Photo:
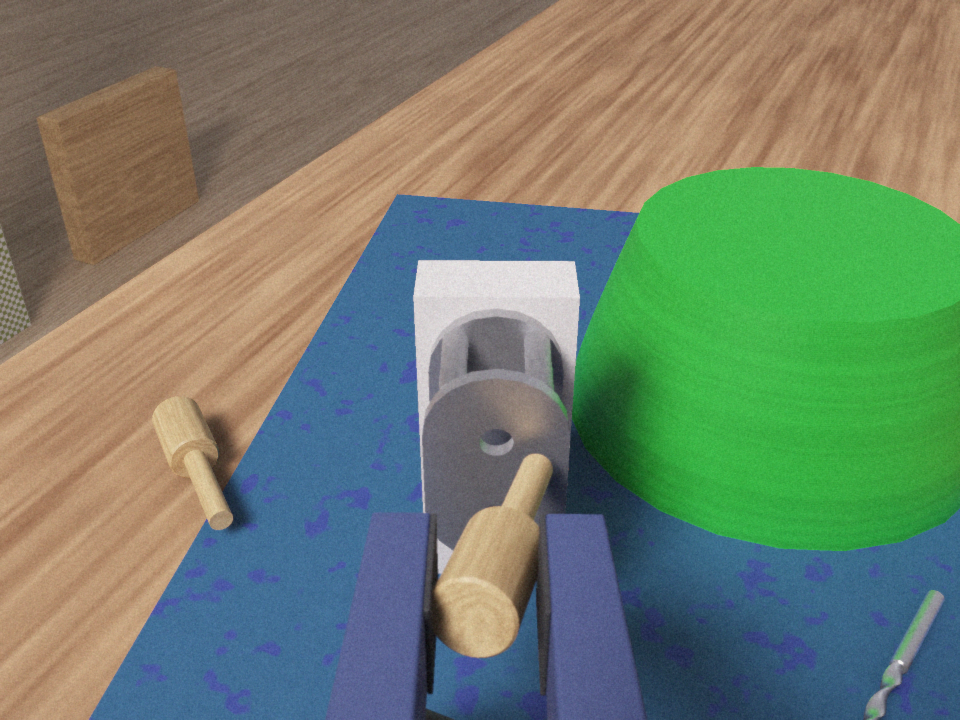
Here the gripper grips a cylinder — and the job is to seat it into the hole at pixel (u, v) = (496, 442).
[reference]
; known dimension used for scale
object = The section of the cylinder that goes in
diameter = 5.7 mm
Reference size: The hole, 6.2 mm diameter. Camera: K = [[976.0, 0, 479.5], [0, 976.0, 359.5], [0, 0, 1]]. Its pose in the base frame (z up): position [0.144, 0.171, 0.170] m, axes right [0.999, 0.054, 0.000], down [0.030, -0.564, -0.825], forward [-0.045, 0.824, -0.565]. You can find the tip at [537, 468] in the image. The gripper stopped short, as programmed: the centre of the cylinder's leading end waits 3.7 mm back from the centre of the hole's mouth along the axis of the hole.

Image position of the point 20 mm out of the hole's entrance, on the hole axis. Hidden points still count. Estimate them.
[496, 519]
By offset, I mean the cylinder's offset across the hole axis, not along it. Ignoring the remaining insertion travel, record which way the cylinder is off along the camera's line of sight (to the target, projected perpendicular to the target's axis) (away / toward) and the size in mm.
Away, 3.1 mm
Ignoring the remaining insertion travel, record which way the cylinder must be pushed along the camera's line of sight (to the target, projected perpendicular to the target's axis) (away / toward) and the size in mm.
Toward, 3.1 mm
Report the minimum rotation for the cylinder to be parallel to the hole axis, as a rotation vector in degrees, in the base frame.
[13, 1, 14]
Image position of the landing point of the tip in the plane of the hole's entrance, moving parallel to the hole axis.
[536, 454]
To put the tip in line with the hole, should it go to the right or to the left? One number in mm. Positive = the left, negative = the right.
7.2
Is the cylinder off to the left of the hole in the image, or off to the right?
It's off to the right.
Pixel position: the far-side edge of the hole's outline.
[496, 455]
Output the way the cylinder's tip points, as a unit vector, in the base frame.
[0.19, 0.95, -0.23]
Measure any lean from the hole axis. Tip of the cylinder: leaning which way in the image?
Right
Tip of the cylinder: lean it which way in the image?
Left
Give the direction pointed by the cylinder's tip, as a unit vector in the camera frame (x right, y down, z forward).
[0.25, -0.34, 0.91]
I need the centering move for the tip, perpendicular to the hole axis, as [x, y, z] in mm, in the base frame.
[-7.3, -0.3, 2.8]
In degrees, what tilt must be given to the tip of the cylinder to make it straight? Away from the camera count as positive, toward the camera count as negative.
-14°
